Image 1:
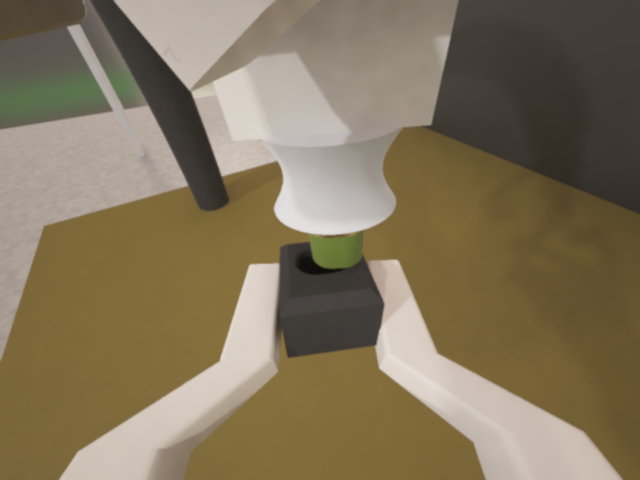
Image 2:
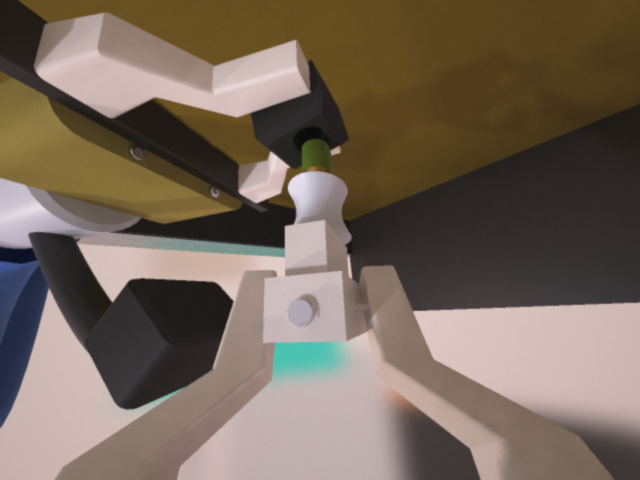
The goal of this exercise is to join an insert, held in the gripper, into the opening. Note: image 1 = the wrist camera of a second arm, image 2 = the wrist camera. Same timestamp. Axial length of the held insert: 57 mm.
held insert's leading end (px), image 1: x=337, y=254
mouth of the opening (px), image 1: x=322, y=258
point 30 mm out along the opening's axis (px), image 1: x=316, y=117
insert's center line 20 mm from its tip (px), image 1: x=332, y=179
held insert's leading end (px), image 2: x=316, y=150
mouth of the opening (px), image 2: x=311, y=142
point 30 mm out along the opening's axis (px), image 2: x=335, y=229
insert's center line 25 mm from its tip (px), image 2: x=319, y=221
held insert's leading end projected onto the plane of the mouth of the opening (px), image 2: x=316, y=147
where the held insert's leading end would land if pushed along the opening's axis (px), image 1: x=337, y=257
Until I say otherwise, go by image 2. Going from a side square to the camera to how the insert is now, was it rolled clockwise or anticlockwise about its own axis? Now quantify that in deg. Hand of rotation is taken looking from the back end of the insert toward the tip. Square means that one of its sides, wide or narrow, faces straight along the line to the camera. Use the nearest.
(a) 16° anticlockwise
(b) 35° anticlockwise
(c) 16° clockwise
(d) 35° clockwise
a
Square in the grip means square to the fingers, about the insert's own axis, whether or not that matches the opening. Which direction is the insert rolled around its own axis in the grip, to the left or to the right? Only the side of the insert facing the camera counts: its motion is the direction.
left
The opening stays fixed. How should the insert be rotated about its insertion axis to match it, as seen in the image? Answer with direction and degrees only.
counterclockwise 9 degrees
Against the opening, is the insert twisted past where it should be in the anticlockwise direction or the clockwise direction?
clockwise
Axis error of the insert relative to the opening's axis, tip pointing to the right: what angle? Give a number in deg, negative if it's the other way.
+11
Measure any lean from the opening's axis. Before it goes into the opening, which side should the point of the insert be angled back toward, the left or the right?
It should be angled back toward the left.
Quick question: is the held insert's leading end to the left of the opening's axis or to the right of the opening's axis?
right
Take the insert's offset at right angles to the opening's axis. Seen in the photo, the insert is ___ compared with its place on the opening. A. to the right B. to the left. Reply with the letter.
A
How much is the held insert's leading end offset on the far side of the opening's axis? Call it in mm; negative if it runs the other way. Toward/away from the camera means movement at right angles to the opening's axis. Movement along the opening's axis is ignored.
+3.3
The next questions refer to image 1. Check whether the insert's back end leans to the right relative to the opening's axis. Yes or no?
no
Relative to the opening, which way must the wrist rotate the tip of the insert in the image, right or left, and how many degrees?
Left, 3 degrees
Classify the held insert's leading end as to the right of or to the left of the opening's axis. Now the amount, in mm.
3.4 mm right
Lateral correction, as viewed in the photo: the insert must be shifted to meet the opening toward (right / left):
Left
